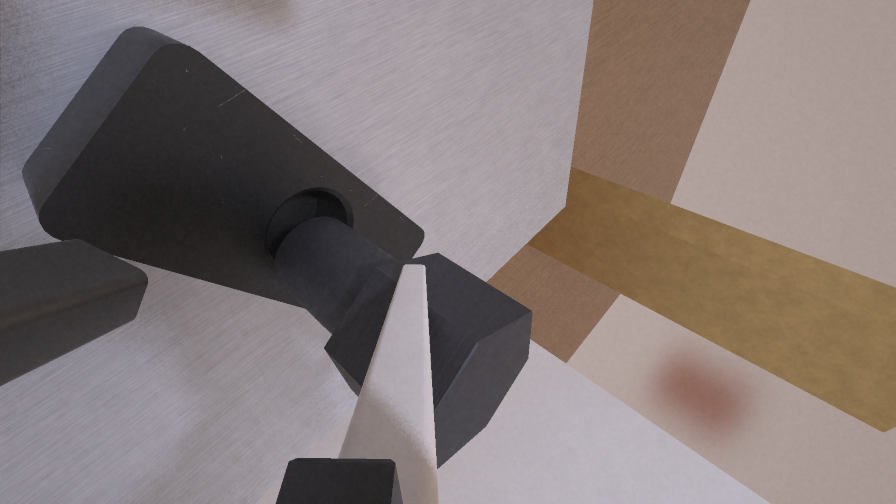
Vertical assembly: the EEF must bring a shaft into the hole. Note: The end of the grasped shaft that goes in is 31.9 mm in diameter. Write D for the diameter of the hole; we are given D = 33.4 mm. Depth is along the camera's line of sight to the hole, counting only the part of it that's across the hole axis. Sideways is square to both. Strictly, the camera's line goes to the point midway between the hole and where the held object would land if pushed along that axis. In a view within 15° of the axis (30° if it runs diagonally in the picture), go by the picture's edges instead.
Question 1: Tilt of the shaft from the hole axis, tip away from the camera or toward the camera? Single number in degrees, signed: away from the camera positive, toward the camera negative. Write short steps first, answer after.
If it were straight, the shaft would be seen about 42° from end-on
It's seen about 43° from end-on
Its back end leans 43 - 42 = 1° away from the camera, so its tip points toward the camera
=> -1
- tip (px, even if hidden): (312, 253)
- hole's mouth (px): (312, 233)
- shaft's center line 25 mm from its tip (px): (352, 285)
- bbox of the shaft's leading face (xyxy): [276, 219, 344, 285]
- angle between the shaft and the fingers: 47°
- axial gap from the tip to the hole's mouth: 5.3 mm
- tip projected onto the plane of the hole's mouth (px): (305, 247)
